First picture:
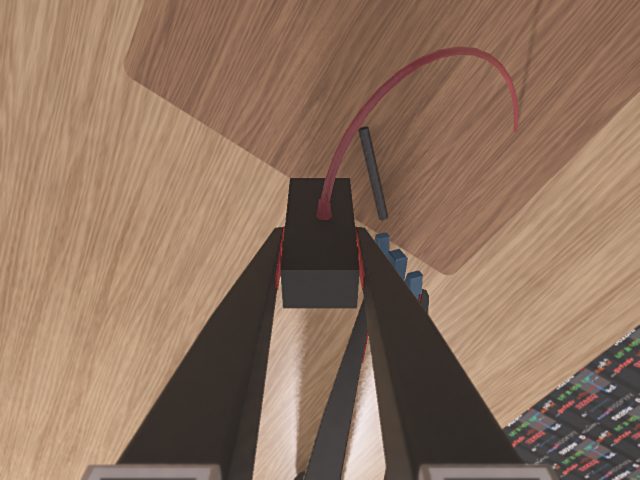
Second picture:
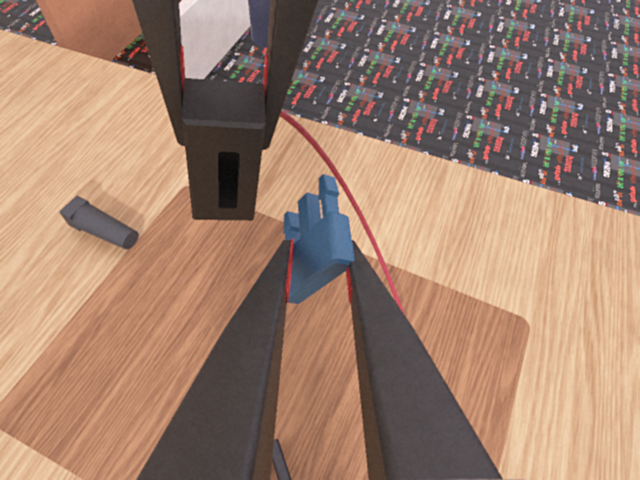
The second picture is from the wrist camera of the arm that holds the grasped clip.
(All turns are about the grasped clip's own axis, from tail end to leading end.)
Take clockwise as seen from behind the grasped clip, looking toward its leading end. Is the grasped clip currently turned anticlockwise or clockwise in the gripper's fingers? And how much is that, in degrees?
31.5 degrees clockwise

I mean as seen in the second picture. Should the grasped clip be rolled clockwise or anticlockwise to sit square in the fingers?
Anticlockwise

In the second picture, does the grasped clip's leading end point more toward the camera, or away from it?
Away
